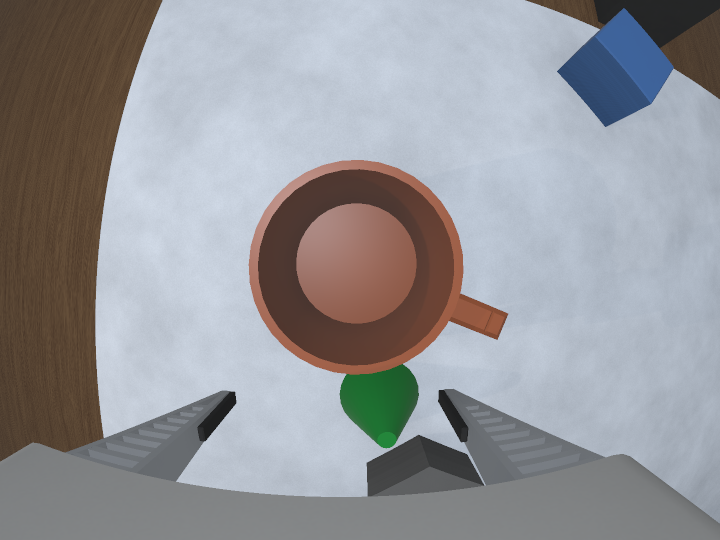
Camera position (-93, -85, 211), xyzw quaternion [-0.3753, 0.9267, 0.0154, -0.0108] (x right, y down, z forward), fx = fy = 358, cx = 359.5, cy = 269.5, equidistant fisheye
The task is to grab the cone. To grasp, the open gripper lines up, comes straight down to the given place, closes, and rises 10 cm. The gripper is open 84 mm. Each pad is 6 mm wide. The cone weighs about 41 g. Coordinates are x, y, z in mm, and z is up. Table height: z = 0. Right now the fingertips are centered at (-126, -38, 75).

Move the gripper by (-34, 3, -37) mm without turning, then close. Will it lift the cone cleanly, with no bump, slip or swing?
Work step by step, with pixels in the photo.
Open fingertips: (303, 418) and (461, 412)
Their height above the table: 38 mm
Way in: clear.
The fingers overlap it by 21 mm from their tips.
Width at the pads: 22 mm
Once gripped, the pads press on it about 20° from head-on.
Weight: about 41 g
Center of mass: (381, 406), 3 mm horizontally from the middle of where it's gripped
The pads can hold that.
Answer: Yes
